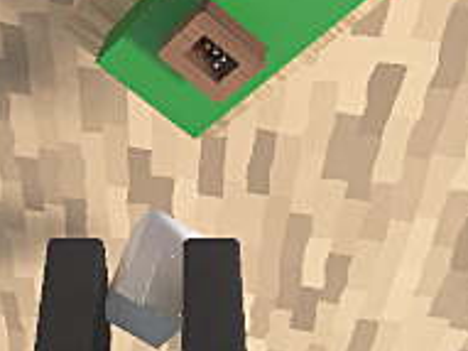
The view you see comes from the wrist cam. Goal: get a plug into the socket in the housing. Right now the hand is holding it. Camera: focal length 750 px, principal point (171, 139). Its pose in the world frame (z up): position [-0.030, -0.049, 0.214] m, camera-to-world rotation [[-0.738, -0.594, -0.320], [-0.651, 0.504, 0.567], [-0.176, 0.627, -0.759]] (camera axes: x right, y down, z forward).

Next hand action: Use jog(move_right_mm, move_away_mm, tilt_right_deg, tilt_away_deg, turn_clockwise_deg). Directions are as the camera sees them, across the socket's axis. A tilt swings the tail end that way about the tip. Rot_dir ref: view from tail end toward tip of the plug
jog(0.1, -0.2, 4, -2, 9)
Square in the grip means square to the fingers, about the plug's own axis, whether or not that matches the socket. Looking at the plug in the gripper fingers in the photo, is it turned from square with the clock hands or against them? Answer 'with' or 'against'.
with
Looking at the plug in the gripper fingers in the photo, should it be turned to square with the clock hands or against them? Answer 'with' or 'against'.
against
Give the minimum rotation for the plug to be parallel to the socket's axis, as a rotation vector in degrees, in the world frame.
[3, -2, 0]
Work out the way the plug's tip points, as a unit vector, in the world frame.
[-0.04, -0.06, -1.00]
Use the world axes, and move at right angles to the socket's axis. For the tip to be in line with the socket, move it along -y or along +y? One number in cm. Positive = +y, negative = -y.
0.0
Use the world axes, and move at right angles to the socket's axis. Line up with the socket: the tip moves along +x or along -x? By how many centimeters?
0.0 cm
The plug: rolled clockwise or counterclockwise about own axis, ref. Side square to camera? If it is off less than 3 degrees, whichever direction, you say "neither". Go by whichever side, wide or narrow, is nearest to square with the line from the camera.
Clockwise
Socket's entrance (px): (211, 59)
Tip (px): (167, 231)
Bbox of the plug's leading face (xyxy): [132, 204, 203, 256]
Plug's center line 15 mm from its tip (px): (144, 298)
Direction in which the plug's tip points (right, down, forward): [0.24, -0.63, 0.74]
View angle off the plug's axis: 49.1 degrees
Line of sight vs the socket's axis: 34.0 degrees
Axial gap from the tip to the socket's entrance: 5.5 cm
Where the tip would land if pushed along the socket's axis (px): (210, 60)
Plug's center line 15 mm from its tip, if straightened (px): (151, 298)
